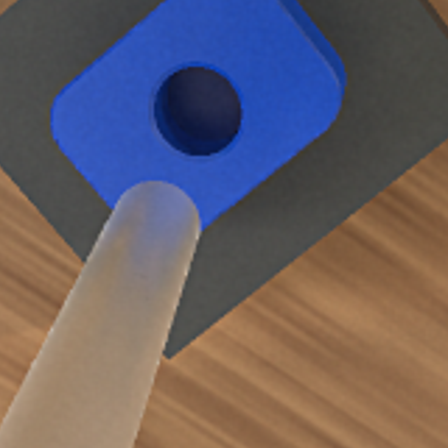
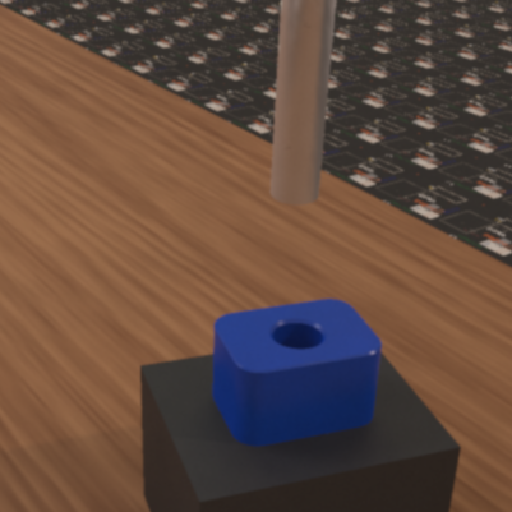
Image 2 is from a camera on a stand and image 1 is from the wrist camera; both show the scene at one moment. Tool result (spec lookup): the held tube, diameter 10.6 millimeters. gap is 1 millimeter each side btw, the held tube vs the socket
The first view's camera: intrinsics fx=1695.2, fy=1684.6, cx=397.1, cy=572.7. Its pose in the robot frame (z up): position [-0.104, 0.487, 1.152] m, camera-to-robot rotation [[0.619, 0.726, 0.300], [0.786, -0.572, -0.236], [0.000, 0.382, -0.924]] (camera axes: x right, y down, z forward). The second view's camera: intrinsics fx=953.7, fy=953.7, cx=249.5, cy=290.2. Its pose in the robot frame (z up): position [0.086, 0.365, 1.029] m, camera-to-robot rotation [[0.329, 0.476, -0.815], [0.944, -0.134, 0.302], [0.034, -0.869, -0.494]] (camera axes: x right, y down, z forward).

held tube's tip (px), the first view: [156, 224]
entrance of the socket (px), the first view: [197, 112]
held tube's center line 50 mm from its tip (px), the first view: [102, 354]
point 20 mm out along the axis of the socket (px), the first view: [180, 132]
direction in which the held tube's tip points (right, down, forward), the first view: [-0.03, -0.44, 0.90]
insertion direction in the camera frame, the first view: [0.00, -0.38, 0.92]
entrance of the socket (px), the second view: [297, 333]
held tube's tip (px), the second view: [294, 193]
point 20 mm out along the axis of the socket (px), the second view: [302, 261]
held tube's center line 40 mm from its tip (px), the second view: [307, 10]
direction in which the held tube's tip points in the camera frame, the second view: [-0.04, 0.84, 0.55]
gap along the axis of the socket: 41 mm
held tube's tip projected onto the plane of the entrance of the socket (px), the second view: [284, 349]
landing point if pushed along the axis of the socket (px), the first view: [193, 170]

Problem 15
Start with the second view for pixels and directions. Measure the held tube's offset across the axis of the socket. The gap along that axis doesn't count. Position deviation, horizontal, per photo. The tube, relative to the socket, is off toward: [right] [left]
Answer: Left

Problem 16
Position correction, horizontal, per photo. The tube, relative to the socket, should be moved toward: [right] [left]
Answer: Right

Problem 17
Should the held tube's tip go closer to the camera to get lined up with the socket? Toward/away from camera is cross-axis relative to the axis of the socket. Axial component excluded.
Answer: no

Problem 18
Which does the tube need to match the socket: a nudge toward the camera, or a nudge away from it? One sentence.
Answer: It needs a nudge away from the camera.

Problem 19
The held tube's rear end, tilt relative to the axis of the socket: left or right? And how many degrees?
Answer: right, 1°

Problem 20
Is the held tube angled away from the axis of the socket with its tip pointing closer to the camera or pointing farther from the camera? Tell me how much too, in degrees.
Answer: farther, 4°

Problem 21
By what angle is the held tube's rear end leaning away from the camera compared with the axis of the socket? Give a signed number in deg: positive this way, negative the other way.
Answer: -4
